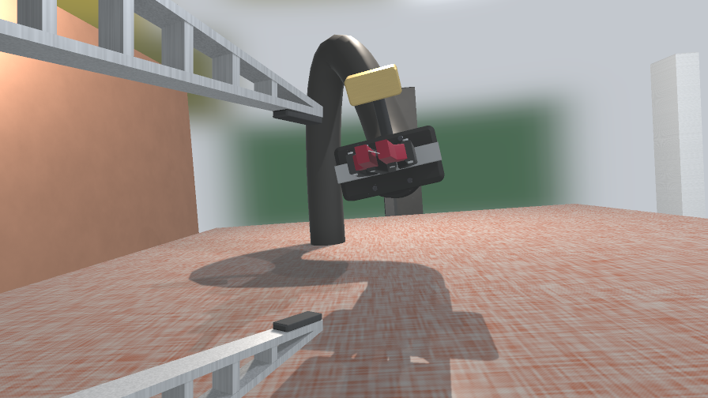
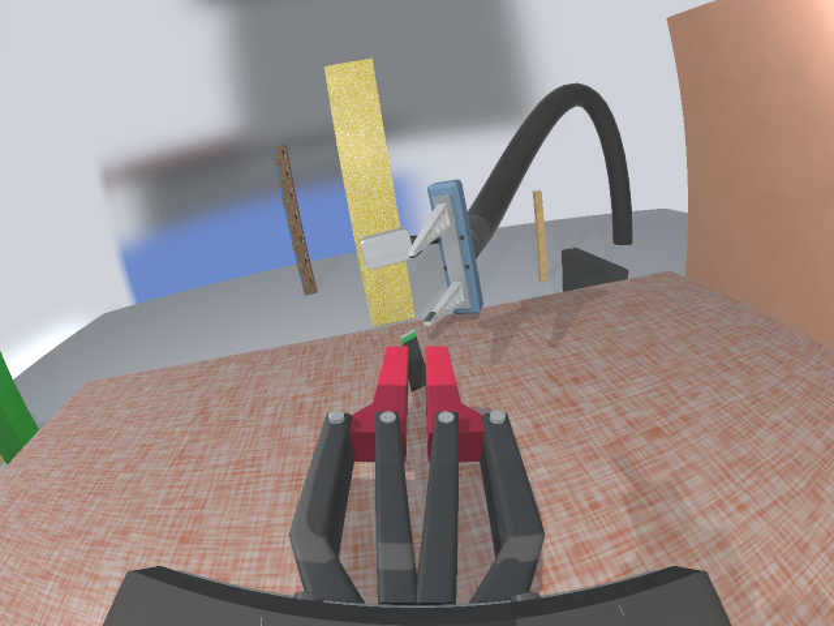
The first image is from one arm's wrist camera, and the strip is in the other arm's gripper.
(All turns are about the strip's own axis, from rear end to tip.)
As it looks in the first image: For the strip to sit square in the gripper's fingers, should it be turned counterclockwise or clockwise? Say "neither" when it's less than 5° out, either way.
counterclockwise
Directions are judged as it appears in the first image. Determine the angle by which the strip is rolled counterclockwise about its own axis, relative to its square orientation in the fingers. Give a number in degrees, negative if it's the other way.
-27.7
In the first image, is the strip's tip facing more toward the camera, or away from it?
toward
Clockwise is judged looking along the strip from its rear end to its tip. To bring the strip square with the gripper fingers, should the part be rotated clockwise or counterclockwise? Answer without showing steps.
clockwise
